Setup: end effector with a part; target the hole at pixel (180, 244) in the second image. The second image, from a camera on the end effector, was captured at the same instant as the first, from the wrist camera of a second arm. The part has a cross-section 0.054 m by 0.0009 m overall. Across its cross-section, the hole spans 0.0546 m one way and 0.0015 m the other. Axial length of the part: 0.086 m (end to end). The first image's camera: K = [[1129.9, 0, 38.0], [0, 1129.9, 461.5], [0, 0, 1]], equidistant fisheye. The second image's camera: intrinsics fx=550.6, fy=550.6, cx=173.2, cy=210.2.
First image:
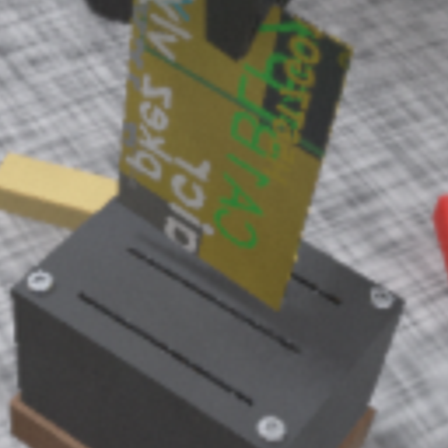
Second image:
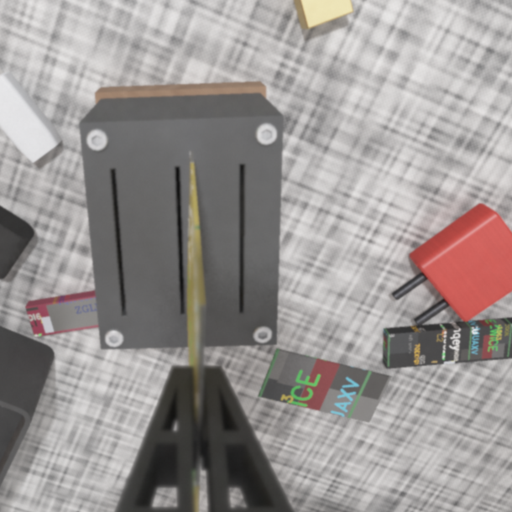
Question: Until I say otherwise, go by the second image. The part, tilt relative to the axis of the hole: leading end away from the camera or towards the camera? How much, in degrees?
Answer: 3 degrees towards
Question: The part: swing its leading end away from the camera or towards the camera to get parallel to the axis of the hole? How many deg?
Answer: 3 degrees away
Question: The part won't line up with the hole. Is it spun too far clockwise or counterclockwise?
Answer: It's spun 3° too far clockwise.
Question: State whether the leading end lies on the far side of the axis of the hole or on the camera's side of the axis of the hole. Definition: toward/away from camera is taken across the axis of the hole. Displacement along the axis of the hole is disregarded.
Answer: Camera's side
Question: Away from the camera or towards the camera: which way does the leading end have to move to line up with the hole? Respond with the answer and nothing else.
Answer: Away
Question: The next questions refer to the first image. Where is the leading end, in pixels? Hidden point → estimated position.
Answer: (196, 254)
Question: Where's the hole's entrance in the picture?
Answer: (211, 297)
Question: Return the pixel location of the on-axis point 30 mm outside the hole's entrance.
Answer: (222, 218)
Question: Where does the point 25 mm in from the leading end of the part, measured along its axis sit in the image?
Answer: (208, 188)
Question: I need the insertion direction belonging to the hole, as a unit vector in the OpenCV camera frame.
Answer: [0.03, 0.52, 0.85]
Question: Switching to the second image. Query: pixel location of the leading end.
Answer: (189, 231)
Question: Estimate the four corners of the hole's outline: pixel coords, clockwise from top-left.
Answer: (175, 169), (179, 169), (184, 312), (180, 312)
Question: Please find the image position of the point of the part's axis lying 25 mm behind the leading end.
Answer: (191, 269)
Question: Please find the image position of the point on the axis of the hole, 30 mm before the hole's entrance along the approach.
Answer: (180, 285)
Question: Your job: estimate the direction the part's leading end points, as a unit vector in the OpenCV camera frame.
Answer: [0.01, -0.39, 0.92]
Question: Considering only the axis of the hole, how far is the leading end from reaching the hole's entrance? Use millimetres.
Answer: 9 mm
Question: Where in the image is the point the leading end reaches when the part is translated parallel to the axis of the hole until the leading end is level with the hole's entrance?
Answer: (189, 222)
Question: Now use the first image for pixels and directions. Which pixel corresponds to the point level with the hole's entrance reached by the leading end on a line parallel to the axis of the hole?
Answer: (193, 275)
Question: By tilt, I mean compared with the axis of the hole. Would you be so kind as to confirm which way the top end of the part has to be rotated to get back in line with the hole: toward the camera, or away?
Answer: Away
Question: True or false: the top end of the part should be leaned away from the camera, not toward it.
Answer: True
